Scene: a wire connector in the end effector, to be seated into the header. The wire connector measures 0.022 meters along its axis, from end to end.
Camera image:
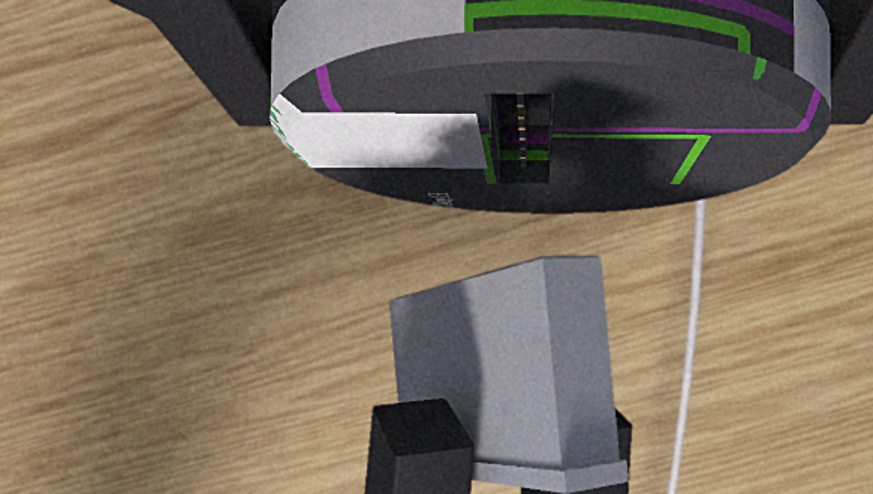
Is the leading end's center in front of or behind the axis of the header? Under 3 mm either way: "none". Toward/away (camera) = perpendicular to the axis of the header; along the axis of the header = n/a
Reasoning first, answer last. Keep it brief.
Leading end at (479, 280), header at (521, 146)
Gap along the axis ≈ 18.8 mm
Pushed straight in, it lands at (481, 115)
Its miss has a component of 30.1 px toward the viewer
Scale that way ≈ 2.61 px/mm
Offset = 30.1 / 2.61 = 11.5 mm
Answer: In front

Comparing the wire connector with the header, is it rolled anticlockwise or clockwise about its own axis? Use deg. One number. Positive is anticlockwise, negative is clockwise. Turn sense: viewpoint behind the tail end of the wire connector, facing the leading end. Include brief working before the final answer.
Across its leading end, its midline runs from (453, 280) to (505, 279)
Matched to the header, that would run from (449, 282) to (509, 277)
So it's rolled about 32° clockwise
Answer: -32

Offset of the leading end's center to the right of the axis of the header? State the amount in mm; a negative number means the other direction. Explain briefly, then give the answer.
Leading end at (479, 280), header at (521, 146)
Gap along the axis ≈ 18.8 mm
Pushed straight in, it lands at (481, 115)
Its miss has a component of 40.7 px to the left
Scale that way ≈ 8.36 px/mm
Offset = 40.7 / 8.36 = 4.9 mm
Answer: -4.9

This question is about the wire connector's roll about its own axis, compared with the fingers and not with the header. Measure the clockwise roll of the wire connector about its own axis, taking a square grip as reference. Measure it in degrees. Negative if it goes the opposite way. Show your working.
Across its leading end, its midline runs from (453, 280) to (505, 279)
Square in the fingers, that would run from (450, 281) to (507, 278)
So it's rolled about 11° clockwise
Answer: 11

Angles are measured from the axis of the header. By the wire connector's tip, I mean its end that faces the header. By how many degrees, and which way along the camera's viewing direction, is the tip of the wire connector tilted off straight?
2° toward the camera

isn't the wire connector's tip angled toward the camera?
yes

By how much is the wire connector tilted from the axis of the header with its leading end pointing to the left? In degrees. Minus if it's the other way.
6

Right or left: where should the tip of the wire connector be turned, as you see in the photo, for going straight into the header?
right

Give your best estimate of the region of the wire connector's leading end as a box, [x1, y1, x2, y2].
[388, 254, 600, 299]

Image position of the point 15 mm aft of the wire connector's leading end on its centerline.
(491, 413)

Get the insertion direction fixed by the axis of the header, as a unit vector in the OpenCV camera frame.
[0.01, -1.00, 0.05]

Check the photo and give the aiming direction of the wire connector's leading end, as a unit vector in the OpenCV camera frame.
[-0.09, -1.00, 0.00]

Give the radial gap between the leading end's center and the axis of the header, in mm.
12.5
